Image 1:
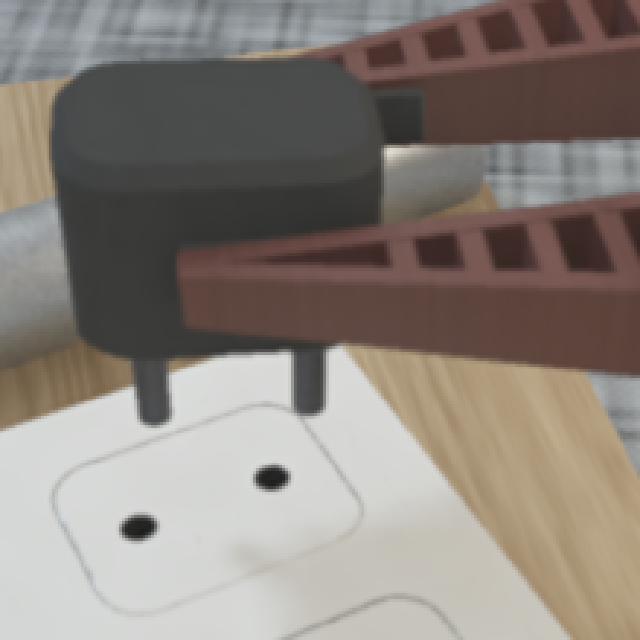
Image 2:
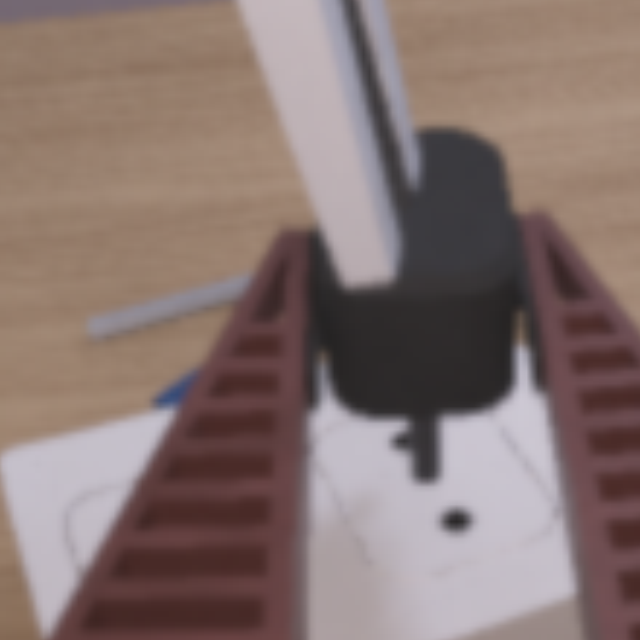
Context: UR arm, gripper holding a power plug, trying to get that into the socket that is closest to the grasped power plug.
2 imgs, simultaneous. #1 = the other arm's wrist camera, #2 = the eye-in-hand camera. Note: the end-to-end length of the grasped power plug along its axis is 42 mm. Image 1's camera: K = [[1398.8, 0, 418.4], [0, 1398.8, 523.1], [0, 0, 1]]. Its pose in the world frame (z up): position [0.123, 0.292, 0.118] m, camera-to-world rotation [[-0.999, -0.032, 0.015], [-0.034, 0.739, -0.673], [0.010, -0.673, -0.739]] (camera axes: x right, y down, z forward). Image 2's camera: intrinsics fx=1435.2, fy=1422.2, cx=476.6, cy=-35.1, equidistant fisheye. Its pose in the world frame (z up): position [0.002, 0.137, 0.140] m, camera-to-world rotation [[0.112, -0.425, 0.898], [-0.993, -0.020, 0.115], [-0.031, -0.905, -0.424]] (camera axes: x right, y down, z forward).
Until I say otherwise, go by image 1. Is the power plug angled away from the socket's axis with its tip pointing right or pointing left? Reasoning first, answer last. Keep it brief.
Tip at x=232, y=413
30 mm back along its center line: x=221, y=205
If it were straight, that would be at x=208, y=210
The difference has a component of 14.2 px right
At about 9.28 px/mm, that's 14.2 / 9.28 = 1.5 mm
Its top leans asin(1.5 / 30) = 3° that way, so its tip points left
Final answer: Left

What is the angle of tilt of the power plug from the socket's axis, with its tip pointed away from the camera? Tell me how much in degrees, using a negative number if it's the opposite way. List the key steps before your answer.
If it were straight, the power plug would be seen about 47° from end-on
It's seen about 49° from end-on
Its top leans 49 - 47 = 2° away from the camera, so its tip points towards the camera
Final answer: -2

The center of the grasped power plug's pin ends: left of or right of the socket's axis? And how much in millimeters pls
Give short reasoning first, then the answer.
Tip at x=232, y=413, socket at x=206, y=502
Gap along the axis ≈ 16.0 mm
Pushed straight in, it lands at x=243, y=501
Its miss has a component of 36.5 px right
Scale that way ≈ 7.61 px/mm
Offset = 36.5 / 7.61 = 4.8 mm
Final answer: 4.8 mm right

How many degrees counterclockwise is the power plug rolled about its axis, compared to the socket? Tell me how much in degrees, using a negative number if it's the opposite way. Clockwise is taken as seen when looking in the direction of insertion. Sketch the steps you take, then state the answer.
Across its tip, its midline runs from x=137, y=419 to x=325, y=407
Matched to the socket, that would run from x=144, y=440 to x=316, y=387
So it's rolled about 20° clockwise
Final answer: -20
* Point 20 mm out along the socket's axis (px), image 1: x=189, y=390
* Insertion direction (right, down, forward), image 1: [-0.01, 0.67, 0.74]
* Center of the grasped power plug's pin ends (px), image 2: x=422, y=427
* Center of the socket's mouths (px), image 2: x=430, y=480
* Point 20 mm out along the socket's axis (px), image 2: x=423, y=384
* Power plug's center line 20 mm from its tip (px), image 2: x=419, y=324
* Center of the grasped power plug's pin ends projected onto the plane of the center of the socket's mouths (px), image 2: x=428, y=502

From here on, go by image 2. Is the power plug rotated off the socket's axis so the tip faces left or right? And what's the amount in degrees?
2° left
